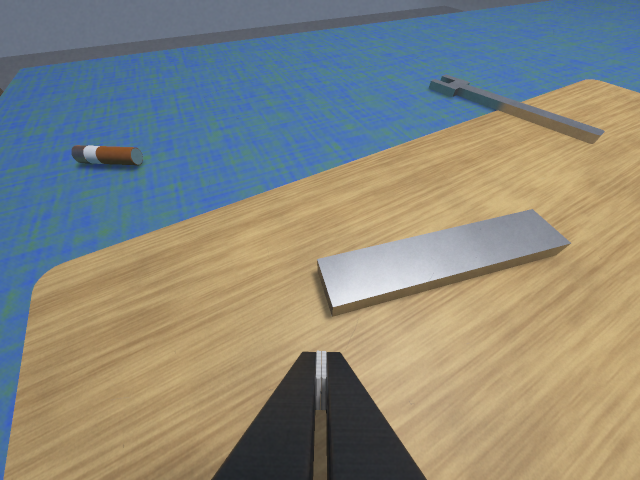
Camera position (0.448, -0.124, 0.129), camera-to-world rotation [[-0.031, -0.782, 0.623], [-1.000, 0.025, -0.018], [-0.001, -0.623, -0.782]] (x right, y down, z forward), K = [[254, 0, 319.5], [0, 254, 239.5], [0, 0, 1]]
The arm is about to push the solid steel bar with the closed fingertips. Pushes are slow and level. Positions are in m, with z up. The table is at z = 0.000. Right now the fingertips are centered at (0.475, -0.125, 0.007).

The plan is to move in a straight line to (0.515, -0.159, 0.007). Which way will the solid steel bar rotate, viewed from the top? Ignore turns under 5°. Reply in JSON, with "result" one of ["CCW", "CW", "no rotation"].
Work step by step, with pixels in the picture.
The push goes from (321, 365) to (382, 281).
In the picture, it goes mostly up.
The center of mass is at (443, 257).
The push's line passes left of the center of mass.
Pushing up, left of the center of mass, turns it clockwise.
Answer: {"result": "CW"}
